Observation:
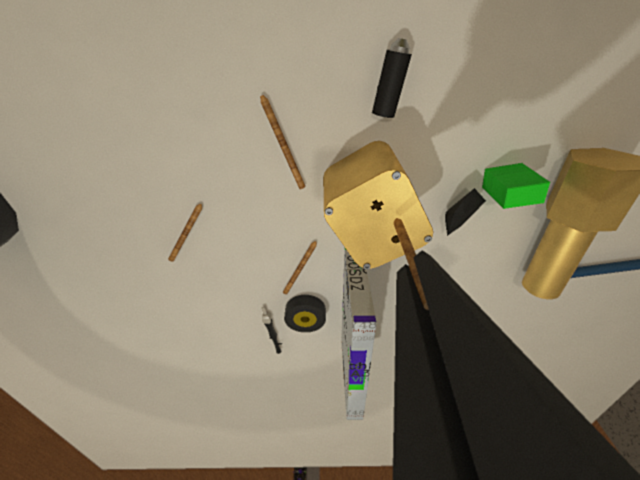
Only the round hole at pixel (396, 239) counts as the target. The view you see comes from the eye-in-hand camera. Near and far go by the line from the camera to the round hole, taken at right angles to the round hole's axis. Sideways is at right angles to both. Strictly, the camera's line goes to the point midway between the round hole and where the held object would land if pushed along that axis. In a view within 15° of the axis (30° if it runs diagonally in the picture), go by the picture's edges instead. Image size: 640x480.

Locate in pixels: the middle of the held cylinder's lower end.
(396, 219)
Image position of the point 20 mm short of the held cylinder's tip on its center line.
(404, 238)
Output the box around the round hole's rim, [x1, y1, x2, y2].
[391, 234, 401, 243]
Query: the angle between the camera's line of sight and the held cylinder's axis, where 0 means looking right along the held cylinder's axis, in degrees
34
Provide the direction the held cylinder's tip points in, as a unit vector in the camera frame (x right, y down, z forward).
[0.00, -0.58, 0.81]
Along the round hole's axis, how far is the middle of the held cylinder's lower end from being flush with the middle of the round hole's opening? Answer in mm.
4.6 mm
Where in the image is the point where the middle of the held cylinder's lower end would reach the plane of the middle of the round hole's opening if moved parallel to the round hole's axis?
(395, 215)
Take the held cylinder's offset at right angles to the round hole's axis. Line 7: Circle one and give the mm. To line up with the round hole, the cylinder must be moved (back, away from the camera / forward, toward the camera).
Back, away from the camera, 17.5 mm
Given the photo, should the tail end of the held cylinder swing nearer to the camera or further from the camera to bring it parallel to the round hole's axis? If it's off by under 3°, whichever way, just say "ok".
ok
